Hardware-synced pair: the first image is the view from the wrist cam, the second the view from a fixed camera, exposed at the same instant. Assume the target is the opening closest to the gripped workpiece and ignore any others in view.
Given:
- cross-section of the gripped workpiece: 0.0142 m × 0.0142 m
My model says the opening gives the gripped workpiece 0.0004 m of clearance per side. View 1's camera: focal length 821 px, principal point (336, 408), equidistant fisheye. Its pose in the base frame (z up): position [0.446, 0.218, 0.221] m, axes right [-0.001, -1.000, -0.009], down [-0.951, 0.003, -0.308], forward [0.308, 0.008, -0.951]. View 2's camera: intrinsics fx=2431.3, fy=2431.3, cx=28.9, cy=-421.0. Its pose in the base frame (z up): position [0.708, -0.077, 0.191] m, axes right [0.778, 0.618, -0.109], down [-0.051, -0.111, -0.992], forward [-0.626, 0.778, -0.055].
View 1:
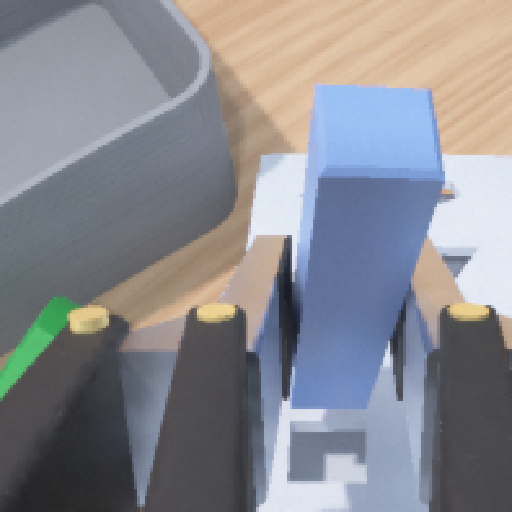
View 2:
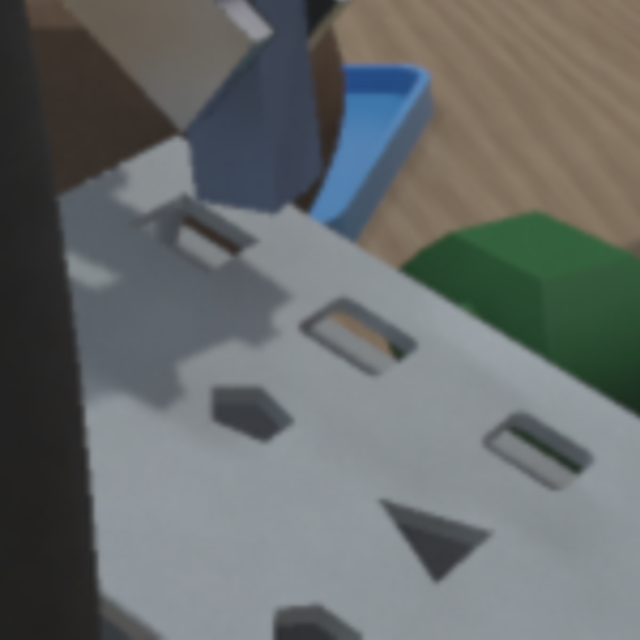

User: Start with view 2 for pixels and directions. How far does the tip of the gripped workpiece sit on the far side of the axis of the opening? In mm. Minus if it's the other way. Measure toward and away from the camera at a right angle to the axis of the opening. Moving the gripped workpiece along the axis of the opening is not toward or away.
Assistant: -3.8

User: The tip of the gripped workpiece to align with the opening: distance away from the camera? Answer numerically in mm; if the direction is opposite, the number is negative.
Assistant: 3.8

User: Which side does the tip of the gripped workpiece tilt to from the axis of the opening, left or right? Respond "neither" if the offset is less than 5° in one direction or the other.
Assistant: right

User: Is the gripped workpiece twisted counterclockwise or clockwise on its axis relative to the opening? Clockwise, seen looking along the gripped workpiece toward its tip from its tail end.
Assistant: counterclockwise

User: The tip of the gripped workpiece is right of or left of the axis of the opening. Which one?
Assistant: right

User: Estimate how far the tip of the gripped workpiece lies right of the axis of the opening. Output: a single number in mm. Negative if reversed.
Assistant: 7.7

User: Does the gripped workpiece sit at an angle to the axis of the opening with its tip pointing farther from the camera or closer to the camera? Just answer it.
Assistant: closer
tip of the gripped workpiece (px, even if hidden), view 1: (326, 374)
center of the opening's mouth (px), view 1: (327, 451)
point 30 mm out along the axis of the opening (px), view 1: (324, 337)
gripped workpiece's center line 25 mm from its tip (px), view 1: (339, 312)
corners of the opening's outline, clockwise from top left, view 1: (290, 422), (365, 421), (367, 482), (287, 482)
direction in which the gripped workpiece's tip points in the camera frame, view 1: [-0.10, 0.37, 0.92]
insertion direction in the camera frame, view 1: [0.01, 0.67, 0.74]
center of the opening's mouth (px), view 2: (195, 231)
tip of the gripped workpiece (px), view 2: (259, 191)
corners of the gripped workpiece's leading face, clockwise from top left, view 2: (202, 202), (244, 168), (315, 180), (275, 215)
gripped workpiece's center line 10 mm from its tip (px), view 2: (252, 129)
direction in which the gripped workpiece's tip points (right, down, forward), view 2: [0.12, 0.98, 0.18]
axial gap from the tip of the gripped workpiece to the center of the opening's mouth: 12.3 mm
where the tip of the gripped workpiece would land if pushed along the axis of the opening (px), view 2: (239, 260)
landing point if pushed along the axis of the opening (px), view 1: (327, 417)
